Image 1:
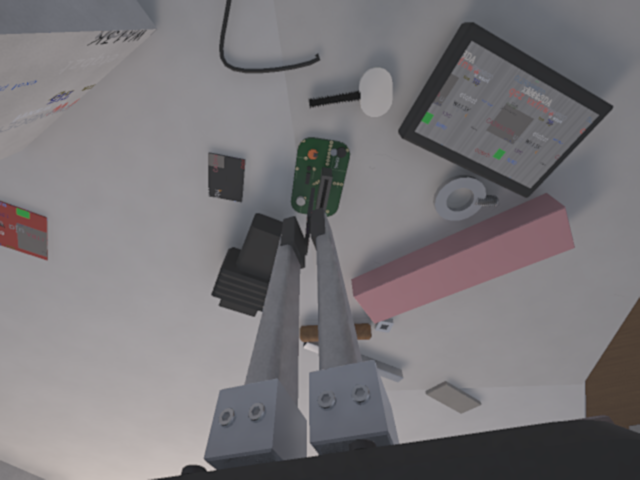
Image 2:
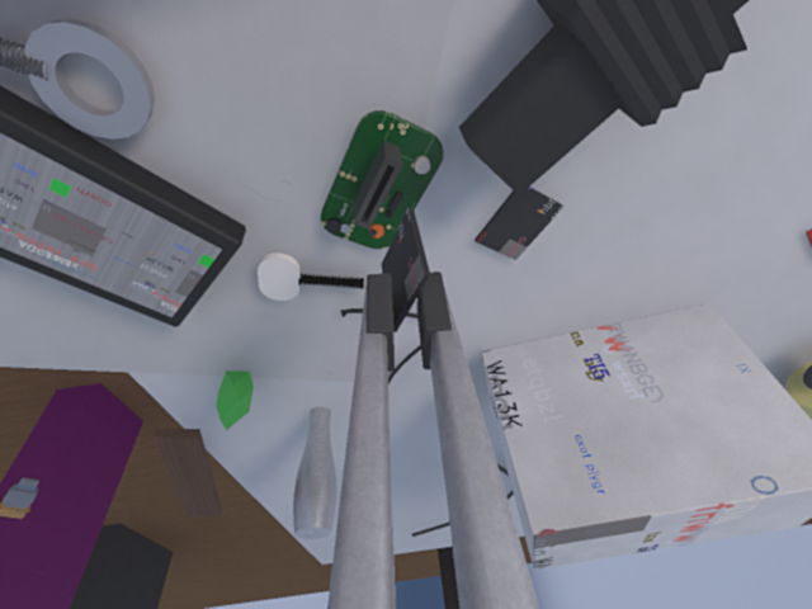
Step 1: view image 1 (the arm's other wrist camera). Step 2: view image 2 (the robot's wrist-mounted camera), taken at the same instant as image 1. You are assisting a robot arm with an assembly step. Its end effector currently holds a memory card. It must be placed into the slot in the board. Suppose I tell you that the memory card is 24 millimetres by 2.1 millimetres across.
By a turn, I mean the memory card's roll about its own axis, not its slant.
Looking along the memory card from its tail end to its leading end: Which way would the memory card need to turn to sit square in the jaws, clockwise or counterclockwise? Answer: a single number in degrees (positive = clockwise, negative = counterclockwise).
-23.2

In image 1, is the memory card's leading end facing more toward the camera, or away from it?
Away
